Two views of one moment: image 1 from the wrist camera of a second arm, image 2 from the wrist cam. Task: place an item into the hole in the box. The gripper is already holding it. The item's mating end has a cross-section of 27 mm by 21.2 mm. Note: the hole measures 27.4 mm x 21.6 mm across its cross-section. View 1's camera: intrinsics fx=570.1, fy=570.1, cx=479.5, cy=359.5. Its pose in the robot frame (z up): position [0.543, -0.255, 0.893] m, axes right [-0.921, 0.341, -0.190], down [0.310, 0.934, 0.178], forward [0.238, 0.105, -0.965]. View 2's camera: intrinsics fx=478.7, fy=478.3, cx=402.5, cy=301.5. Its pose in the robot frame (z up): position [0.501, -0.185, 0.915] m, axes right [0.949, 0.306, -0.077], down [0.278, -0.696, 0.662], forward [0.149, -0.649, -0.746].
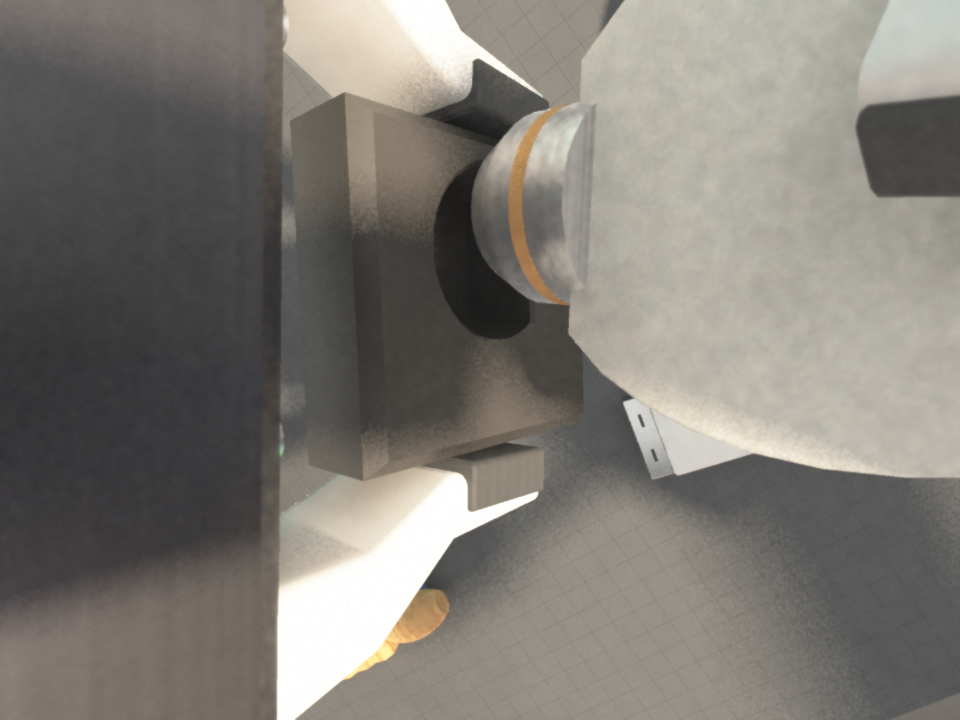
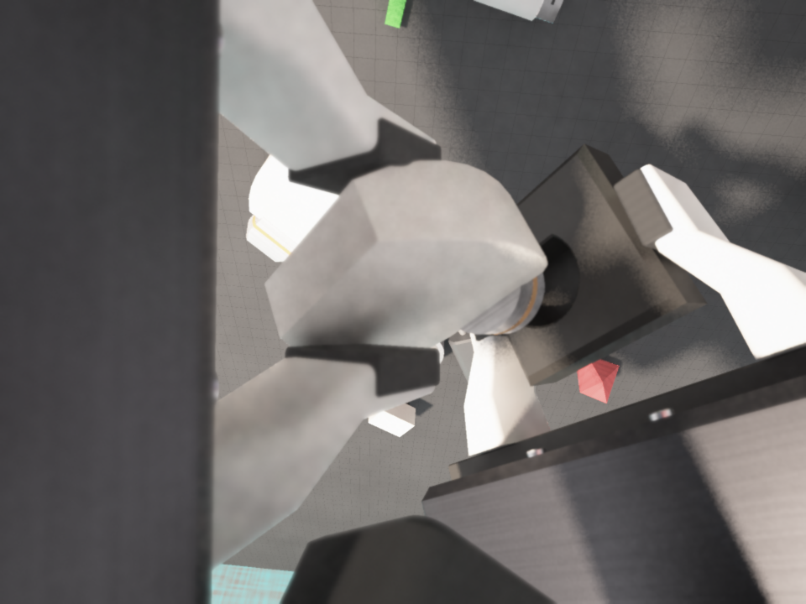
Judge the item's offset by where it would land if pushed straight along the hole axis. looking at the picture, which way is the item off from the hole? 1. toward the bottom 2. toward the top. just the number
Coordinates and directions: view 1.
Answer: 2
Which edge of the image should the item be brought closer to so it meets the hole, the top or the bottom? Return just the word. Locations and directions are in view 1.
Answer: bottom
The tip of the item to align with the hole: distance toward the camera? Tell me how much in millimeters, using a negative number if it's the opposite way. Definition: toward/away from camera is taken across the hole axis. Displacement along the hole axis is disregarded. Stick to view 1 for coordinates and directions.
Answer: 1.5
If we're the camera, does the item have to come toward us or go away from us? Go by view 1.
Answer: toward us
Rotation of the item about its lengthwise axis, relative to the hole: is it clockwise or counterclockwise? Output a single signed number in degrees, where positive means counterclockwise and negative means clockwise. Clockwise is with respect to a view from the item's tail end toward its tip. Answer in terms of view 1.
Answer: 1
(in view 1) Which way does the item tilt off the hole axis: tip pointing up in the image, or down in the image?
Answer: up
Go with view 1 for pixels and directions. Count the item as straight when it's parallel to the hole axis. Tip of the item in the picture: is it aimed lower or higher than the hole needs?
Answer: higher
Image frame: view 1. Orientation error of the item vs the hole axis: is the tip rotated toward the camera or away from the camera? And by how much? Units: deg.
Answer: away, 3°
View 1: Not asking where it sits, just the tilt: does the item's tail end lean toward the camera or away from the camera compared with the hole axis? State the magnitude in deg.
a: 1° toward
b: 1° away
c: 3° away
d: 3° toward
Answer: d
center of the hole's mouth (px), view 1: (500, 253)
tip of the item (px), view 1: (520, 212)
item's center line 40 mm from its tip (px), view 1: (809, 191)
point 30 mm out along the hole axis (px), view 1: (685, 227)
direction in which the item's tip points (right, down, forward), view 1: [-0.71, -0.12, 0.70]
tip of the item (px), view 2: (512, 288)
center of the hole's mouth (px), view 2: (534, 280)
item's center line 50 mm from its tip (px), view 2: (393, 274)
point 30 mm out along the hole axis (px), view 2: (465, 274)
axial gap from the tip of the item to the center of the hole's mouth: 3.9 mm
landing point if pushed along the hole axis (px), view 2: (520, 289)
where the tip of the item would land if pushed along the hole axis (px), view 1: (501, 216)
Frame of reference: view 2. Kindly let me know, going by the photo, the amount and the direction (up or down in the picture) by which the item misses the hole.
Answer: Down, 3.0 mm
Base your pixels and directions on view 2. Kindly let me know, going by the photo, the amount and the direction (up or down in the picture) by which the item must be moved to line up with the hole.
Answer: Up, 3.0 mm
